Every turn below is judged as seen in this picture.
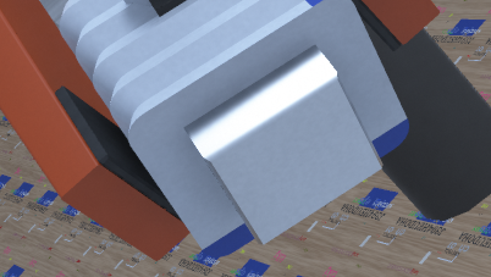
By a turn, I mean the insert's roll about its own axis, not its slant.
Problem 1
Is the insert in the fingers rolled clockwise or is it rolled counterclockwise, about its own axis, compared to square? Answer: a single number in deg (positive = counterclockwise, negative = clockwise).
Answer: -13
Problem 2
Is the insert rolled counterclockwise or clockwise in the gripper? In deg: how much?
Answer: 13 degrees clockwise
